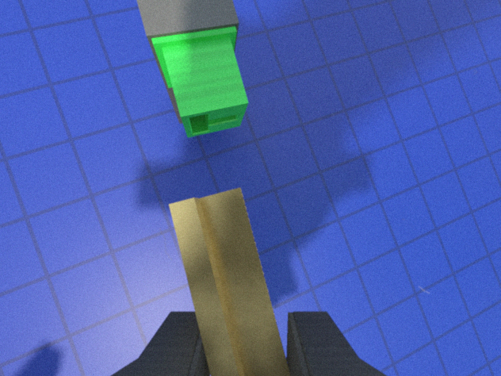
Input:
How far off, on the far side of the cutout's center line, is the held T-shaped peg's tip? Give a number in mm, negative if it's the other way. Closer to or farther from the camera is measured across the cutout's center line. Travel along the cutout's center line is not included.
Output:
-20.0
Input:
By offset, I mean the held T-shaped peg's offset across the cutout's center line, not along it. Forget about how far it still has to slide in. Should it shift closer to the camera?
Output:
No
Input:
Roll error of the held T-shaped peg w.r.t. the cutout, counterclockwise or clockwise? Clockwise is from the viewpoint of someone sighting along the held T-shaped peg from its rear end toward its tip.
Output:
counterclockwise
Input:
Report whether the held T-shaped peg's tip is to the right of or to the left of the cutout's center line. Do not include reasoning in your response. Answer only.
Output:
left
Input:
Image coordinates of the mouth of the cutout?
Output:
(214,122)
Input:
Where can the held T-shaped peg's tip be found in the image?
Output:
(210,196)
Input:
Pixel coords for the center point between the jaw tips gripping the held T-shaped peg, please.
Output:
(248,340)
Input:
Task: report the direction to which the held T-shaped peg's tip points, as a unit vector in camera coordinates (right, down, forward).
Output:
[-0.26, -0.96, 0.06]
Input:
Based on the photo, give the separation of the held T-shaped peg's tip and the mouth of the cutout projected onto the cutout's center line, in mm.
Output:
24.8 mm
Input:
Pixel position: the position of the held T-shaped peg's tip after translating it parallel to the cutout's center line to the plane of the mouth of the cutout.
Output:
(184,101)
